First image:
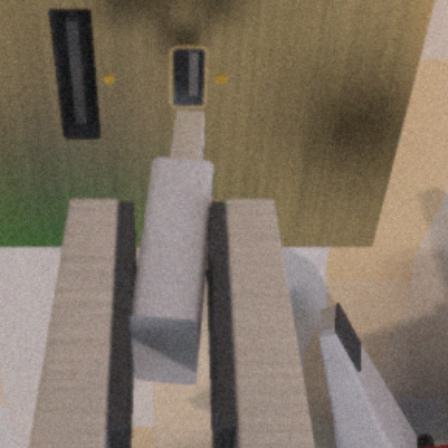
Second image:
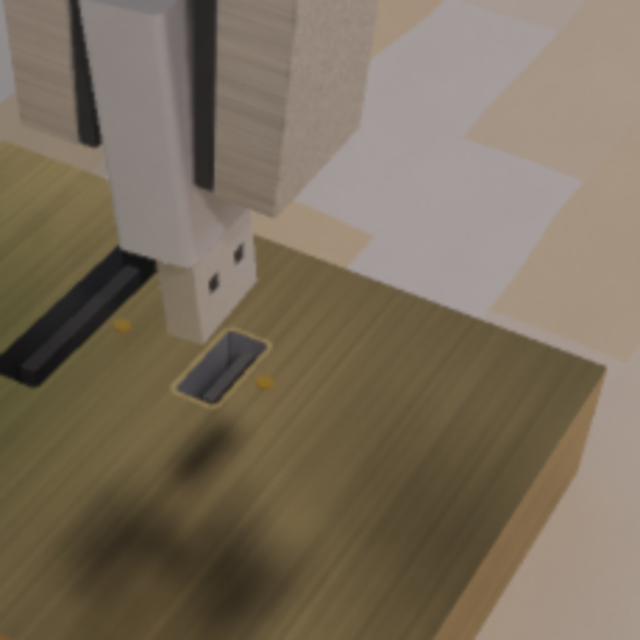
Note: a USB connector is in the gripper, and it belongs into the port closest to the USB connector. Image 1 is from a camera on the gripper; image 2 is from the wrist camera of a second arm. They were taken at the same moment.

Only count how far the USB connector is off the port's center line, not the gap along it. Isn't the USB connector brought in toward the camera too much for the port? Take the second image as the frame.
Yes
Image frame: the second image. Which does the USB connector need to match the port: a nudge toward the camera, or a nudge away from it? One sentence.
It needs a nudge away from the camera.
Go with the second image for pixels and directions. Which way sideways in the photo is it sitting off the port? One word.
left
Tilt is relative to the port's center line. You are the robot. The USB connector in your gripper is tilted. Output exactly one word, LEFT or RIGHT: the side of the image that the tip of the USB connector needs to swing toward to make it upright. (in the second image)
LEFT
